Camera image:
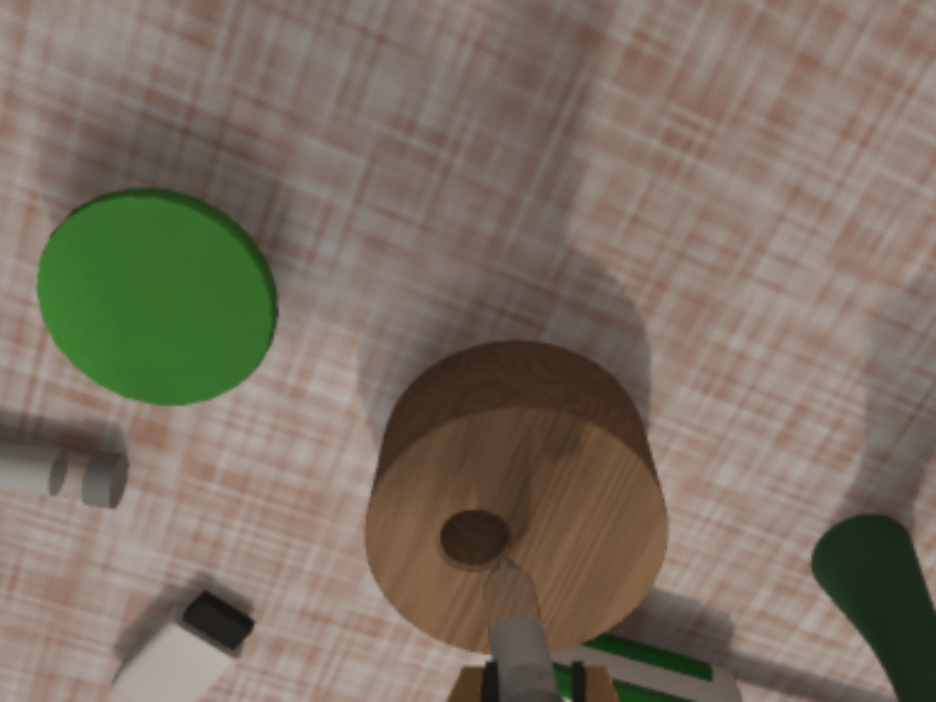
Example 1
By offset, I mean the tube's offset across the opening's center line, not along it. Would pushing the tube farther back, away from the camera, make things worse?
Yes
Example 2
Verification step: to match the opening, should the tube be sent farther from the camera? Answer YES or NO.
NO
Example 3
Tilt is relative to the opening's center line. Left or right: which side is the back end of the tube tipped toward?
Right
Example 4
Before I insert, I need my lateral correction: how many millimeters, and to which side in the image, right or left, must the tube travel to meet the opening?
5.7 mm, left
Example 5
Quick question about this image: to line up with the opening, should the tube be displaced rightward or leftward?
It should be displaced leftward.
